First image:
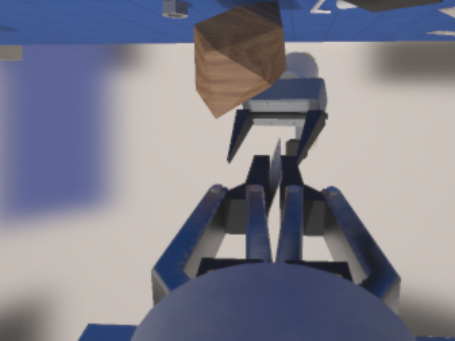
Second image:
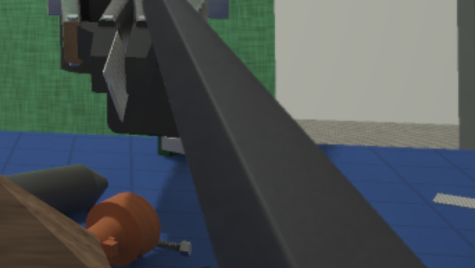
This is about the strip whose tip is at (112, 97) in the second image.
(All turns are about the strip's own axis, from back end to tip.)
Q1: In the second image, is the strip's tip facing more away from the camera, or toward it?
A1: toward
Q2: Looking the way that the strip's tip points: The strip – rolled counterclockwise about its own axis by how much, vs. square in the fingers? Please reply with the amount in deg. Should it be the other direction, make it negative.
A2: -18
